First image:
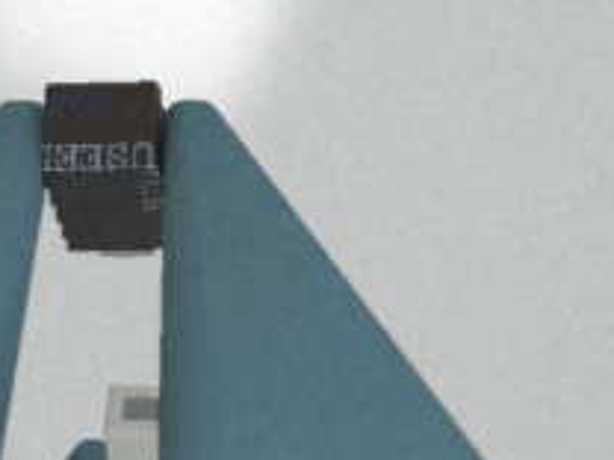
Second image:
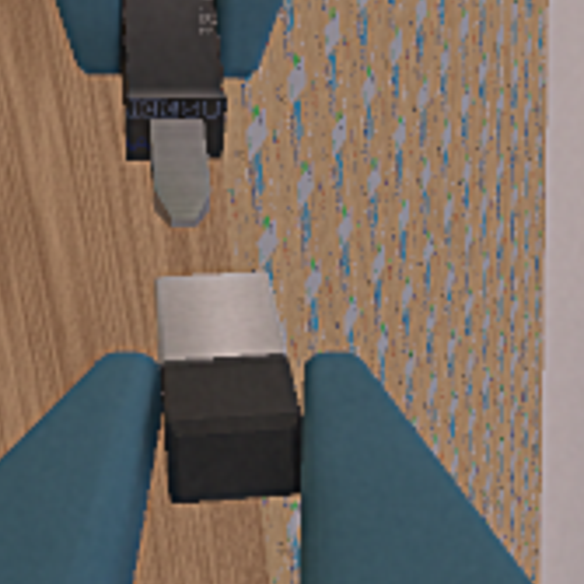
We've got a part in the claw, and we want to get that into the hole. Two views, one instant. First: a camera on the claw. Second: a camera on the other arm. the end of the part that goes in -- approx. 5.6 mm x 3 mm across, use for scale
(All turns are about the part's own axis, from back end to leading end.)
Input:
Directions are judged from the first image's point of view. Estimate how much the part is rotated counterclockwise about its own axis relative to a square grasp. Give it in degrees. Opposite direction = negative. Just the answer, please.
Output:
1
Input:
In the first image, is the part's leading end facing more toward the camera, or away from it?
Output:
away
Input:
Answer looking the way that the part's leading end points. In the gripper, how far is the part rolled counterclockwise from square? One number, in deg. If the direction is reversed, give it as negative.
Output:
1
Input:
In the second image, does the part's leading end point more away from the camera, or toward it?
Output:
toward
